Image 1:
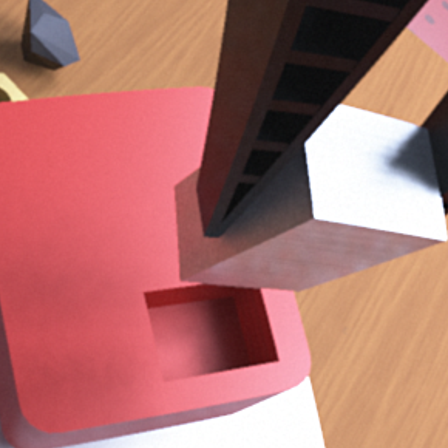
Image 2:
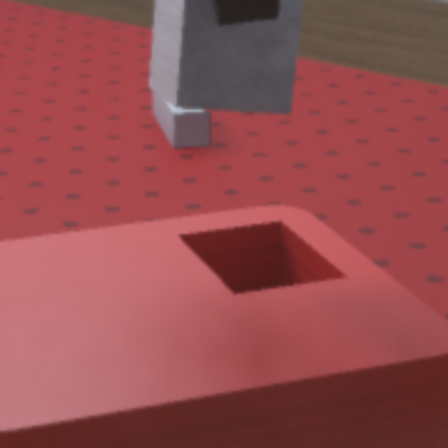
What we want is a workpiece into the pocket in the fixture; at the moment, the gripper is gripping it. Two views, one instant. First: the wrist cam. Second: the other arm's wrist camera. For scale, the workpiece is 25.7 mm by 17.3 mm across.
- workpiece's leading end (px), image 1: (238, 239)
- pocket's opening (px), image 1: (213, 327)
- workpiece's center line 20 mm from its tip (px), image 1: (302, 207)
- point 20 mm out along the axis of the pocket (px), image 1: (250, 298)
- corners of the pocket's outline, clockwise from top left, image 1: (143, 292), (257, 276), (279, 361), (163, 382)
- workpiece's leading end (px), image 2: (216, 100)
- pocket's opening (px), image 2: (259, 255)
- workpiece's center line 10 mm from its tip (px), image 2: (222, 34)
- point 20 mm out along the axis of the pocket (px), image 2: (260, 140)
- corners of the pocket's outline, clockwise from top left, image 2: (176, 234), (280, 220), (348, 277), (234, 294)
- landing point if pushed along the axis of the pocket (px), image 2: (217, 270)
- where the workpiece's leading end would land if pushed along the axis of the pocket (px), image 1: (188, 290)
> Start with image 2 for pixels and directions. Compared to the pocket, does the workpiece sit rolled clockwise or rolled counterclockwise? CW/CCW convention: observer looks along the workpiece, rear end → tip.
clockwise
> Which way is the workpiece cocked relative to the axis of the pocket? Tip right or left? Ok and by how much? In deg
5.1 deg left
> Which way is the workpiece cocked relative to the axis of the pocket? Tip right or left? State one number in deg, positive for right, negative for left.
-5.1
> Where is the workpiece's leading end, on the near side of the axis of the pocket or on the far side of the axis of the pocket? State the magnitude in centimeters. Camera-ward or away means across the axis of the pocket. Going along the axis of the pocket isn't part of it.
0.67 cm to the near side
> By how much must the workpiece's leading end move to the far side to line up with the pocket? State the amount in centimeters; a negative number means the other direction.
0.67
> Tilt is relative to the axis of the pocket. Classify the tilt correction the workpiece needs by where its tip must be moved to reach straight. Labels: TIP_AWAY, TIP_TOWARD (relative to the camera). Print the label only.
TIP_AWAY
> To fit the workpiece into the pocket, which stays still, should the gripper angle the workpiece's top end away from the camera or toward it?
Angle the top end 9.2 degrees toward the camera.
